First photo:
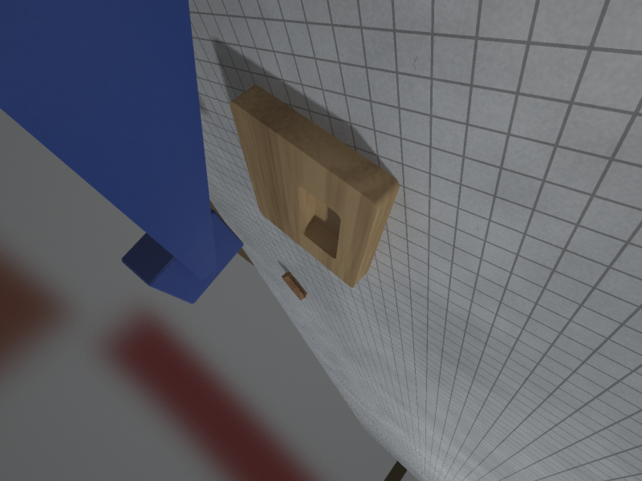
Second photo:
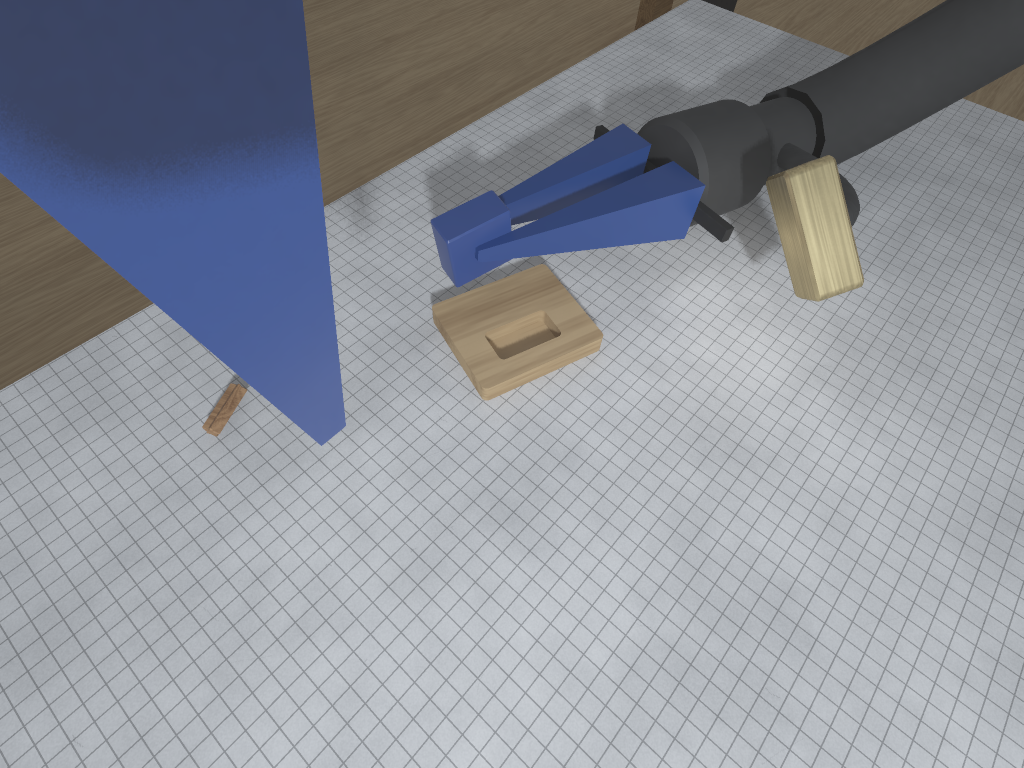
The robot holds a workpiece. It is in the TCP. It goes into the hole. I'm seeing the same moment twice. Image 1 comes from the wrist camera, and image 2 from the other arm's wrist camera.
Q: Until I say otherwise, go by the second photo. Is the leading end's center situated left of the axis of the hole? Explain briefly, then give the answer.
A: Leading end at [477, 262], hole at [523, 334]
Gap along the axis ≈ 23.3 mm
Pushed straight in, it lands at [478, 293]
Its miss has a component of 46.4 px left
Scale that way ≈ 1.82 px/mm
Offset = 46.4 / 1.82 = 25.5 mm
=> Yes
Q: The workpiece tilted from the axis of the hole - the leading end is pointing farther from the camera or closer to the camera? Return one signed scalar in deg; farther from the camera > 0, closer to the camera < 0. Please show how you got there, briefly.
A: Leading end at [477, 262]
30 mm back along its center line: [471, 222]
If it were straight, that would be at [477, 216]
The difference has a component of 5.6 px closer to the camera
At about 1.37 px/mm, that's 5.6 / 1.37 = 4.1 mm
Its rear end leans asin(4.1 / 30) = 8° that way, so its leading end points farther from the camera
=> +8
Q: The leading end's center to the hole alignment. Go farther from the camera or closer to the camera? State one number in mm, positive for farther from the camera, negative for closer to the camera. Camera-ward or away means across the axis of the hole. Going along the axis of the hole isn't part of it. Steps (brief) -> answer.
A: The second photo: leading end at [477, 262], hole at [523, 334]
The first photo: leading end at [218, 219], hole at [318, 226]
Let g be the gap along the axis, d the offset away from the second photo's camera, and s the offset to the right in the second photo
s ≈ -25.4 mm
In the second photo it looks 35.1 mm out along the axis: 0.64 g + 0.77 d + 0.05 s = 35.1
In the first photo it looks 28.9 mm out along the axis: 0.93 g - 0.07 d - 0.36 s = 28.9
Solving: g = 23.3 mm, d = 27.8 mm
=> -27.8
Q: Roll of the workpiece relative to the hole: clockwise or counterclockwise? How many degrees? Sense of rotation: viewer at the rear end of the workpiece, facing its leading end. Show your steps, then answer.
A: Across its leading end, its midline runs from [450, 277] to [504, 249]
Matched to the hole, that would run from [449, 276] to [505, 249]
So it's rolled about 2° counterclockwise
=> 2° counterclockwise
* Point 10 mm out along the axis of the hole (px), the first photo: [301, 242]
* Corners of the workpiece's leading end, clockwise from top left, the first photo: [187, 191], [215, 211], [243, 243], [219, 225]
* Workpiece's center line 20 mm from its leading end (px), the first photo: [185, 255]
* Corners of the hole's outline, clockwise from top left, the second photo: [482, 333], [543, 309], [563, 334], [501, 360]
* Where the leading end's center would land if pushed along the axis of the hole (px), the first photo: [257, 186]
